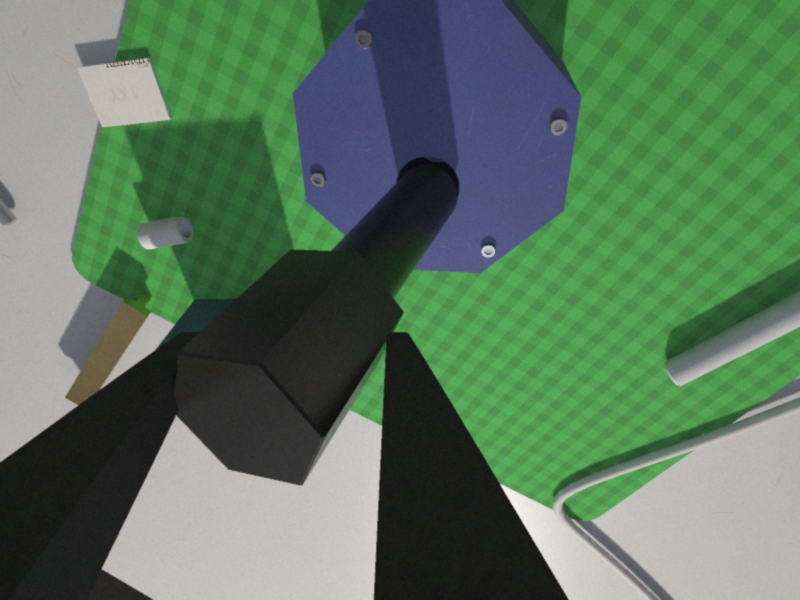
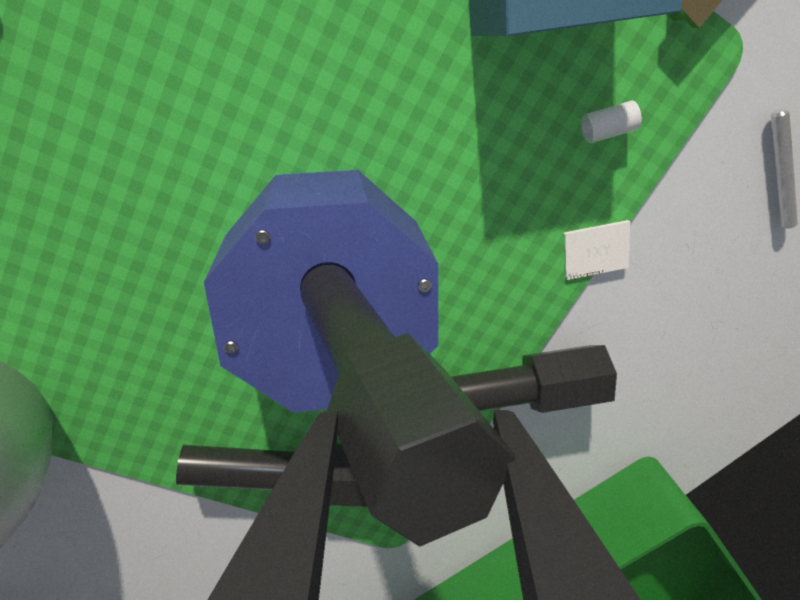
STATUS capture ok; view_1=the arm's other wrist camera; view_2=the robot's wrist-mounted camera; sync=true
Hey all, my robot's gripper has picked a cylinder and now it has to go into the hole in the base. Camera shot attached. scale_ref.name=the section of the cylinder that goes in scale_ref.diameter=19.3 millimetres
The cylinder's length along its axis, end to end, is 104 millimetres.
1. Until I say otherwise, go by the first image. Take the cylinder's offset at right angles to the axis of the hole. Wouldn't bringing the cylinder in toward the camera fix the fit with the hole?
Yes

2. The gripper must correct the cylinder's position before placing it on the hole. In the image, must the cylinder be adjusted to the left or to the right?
To the left

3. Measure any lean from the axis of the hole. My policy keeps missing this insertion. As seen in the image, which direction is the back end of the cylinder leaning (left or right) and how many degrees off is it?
Left, 13 degrees

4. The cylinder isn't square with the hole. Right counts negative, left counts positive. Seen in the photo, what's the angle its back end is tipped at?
13°

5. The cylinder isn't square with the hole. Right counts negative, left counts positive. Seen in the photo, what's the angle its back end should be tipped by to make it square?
-13°
